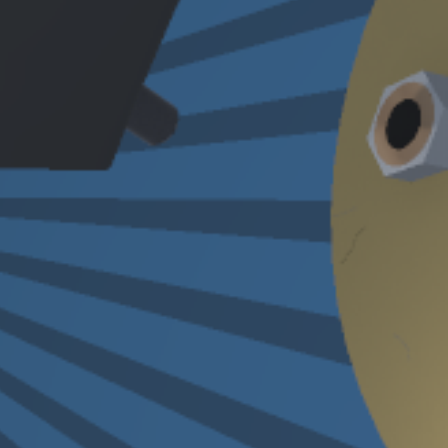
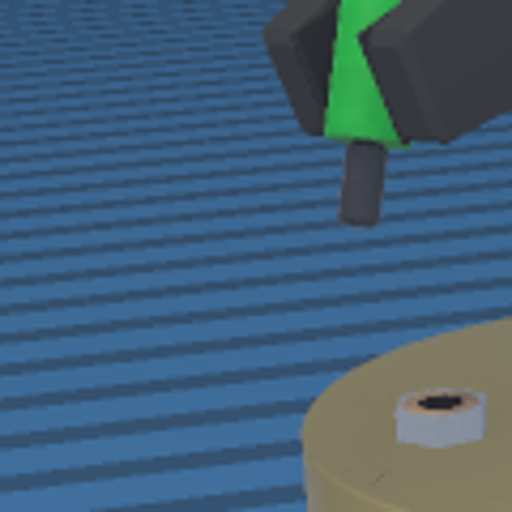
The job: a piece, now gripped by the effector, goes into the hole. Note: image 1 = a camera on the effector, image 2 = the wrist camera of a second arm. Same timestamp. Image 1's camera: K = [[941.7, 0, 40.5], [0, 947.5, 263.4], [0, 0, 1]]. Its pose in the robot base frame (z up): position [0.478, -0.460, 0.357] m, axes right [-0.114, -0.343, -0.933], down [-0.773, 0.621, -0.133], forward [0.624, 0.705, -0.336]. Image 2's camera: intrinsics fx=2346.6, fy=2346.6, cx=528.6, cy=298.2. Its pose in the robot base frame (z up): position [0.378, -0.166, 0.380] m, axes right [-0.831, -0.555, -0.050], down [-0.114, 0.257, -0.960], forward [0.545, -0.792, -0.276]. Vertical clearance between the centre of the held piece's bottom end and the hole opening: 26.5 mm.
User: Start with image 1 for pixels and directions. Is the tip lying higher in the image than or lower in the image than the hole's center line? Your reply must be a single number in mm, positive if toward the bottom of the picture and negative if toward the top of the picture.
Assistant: 6.4

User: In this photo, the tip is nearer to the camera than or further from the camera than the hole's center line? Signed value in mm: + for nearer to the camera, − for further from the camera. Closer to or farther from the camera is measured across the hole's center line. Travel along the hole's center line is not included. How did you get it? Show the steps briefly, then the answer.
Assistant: Image 1: tip at (166,128), hole at (403,124)
Image 2: tip at (357,227), hole at (440,402)
Let g be the gap along the axis, d the offset away from image 1's camera, and s the offset downward in image 1
s ≈ 6.4 mm
In image 1 it looks 26.2 mm out along the axis: 0.78 g + 0.62 d - 0.02 s = 26.2
In image 2 it looks -9.2 mm across the axis (right is positive): -1.0 d = -9.2
Solving: g = 26.4 mm, d = 9.2 mm
=> -9.2

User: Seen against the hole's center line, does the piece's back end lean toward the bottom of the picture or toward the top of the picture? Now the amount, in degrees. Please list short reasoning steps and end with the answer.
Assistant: Tip at (166,128)
10 mm back along its center line: (108,88)
If it were straight, that would be at (91,112)
The difference has a component of 27.3 px toward the top of the picture
At about 8.68 px/mm, that's 27.3 / 8.68 = 3.1 mm
Its back end leans asin(3.1 / 10) = 18° that way, so its tip points toward the bottom of the picture
=> Up, 18°
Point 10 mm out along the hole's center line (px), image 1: (335,108)
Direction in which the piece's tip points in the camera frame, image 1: [0.75, 0.38, 0.54]
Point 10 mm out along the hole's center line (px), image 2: (436,331)
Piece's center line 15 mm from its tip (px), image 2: (372,111)
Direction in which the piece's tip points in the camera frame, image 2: [-0.12, 0.99, -0.05]
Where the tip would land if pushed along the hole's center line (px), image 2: (371,422)
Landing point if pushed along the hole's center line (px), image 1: (344,164)

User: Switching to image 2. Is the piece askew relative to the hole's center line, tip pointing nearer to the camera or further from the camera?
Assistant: Nearer

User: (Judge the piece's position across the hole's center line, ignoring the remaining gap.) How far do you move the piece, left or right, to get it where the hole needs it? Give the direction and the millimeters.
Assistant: 9.3 mm right

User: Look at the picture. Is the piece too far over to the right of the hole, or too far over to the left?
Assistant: left
